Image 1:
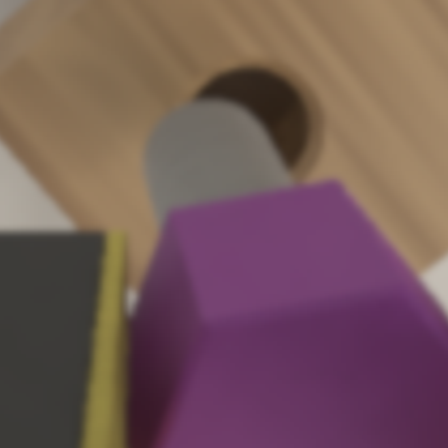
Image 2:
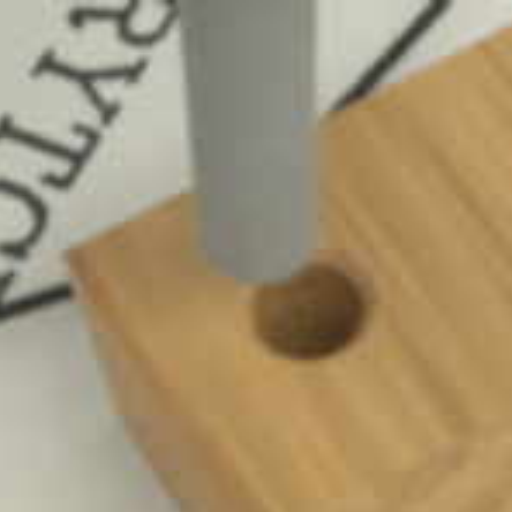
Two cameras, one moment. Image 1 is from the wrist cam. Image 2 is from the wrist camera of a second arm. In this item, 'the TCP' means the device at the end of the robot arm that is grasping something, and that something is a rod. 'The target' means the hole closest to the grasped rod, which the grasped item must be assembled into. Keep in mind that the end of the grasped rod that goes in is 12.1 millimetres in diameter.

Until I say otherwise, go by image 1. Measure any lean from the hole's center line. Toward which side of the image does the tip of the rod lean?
Left
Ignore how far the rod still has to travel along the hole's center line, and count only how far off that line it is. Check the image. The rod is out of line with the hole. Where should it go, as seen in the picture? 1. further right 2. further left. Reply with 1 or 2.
1
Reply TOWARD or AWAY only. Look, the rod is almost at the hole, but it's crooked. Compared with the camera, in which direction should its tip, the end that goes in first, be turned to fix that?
TOWARD
